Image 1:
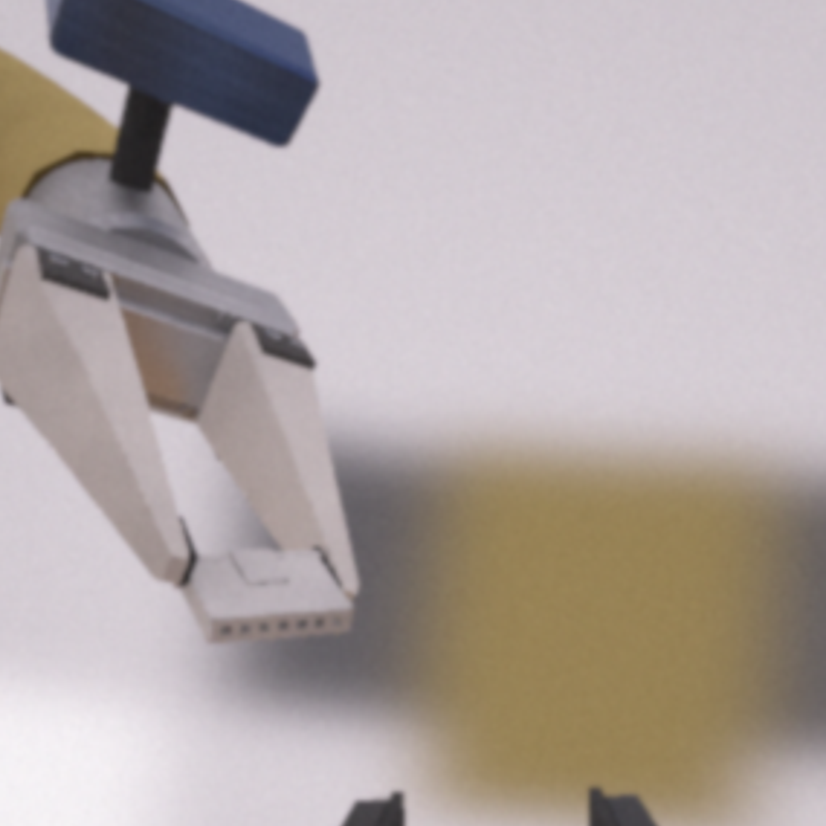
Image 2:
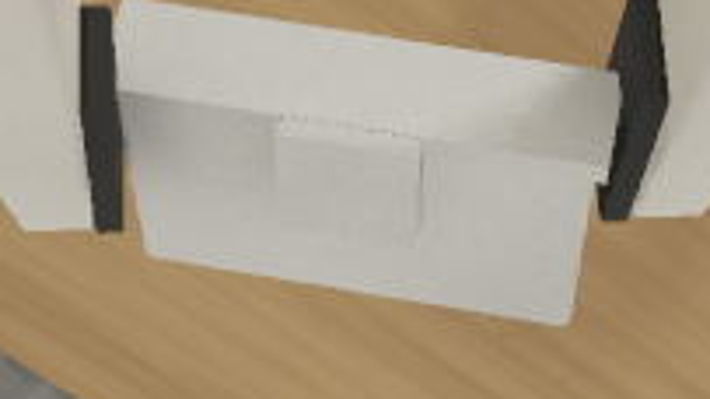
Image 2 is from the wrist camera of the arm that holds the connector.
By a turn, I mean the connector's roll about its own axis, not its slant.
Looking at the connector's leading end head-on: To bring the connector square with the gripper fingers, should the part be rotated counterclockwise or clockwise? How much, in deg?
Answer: 14 degrees clockwise
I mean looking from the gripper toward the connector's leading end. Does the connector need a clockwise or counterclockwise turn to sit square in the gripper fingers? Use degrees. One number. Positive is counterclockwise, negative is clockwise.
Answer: 14
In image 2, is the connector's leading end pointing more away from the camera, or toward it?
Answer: Away
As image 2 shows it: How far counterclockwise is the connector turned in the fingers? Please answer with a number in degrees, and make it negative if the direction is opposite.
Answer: -14
